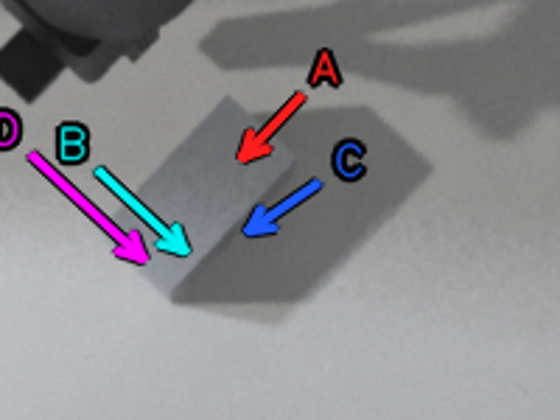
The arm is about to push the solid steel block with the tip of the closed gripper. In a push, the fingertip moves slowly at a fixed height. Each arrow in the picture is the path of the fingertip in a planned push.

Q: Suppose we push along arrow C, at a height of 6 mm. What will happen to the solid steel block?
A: It slides along with almost no turn.
